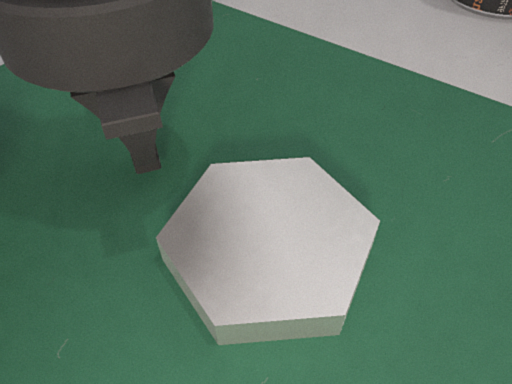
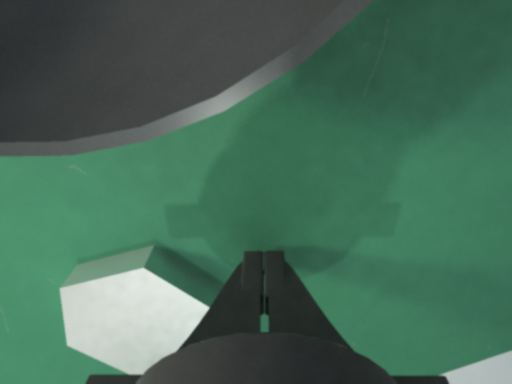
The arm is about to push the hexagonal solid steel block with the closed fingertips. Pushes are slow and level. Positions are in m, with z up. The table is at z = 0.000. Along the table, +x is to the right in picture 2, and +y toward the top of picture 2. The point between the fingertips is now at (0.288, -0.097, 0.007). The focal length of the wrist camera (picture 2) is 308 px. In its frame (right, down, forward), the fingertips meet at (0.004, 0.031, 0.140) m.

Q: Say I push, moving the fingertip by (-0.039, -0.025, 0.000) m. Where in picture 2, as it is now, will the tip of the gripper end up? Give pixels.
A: (185, 298)

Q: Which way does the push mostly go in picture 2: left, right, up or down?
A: left

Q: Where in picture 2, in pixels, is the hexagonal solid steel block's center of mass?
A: (145, 317)

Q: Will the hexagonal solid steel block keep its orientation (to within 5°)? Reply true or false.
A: true

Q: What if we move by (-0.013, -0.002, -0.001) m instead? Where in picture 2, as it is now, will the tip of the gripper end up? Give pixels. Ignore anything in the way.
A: (235, 262)
